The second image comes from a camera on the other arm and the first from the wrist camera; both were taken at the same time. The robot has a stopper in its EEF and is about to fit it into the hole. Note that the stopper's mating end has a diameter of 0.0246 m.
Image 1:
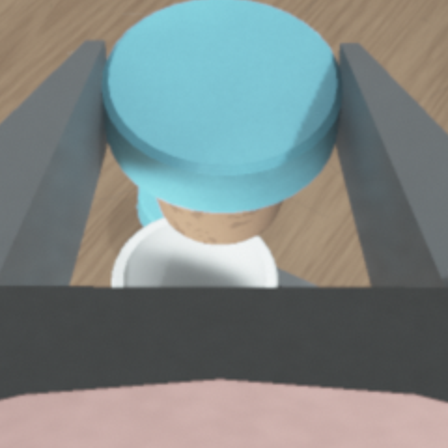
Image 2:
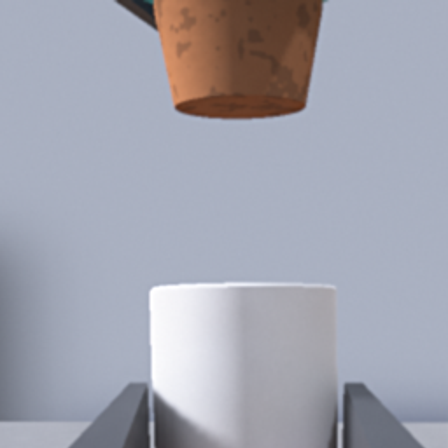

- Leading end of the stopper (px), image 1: (220, 195)
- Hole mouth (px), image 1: (195, 276)
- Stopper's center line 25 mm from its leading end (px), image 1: (222, 88)
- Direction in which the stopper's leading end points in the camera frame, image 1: [-0.05, 0.66, 0.75]
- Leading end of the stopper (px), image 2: (240, 107)
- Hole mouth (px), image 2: (243, 288)
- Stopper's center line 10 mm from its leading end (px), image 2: (239, 37)
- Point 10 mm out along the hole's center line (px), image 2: (242, 222)
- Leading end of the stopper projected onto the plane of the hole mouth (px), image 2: (242, 286)
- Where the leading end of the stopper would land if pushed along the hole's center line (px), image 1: (219, 288)
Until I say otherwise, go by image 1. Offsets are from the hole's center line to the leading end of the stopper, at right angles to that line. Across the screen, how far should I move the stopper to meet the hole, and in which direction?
4.3 mm to the left
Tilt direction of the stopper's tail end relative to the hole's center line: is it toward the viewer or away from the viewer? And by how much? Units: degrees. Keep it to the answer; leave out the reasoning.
Toward, 0.4°
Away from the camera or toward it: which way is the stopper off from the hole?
toward
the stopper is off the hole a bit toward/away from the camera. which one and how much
toward, 2.5 mm
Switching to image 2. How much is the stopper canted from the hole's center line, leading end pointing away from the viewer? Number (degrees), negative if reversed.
0.8
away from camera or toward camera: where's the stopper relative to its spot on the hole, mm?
toward camera, 4.9 mm
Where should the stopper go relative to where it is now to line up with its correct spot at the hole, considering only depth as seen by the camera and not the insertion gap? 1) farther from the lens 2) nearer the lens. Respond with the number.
1
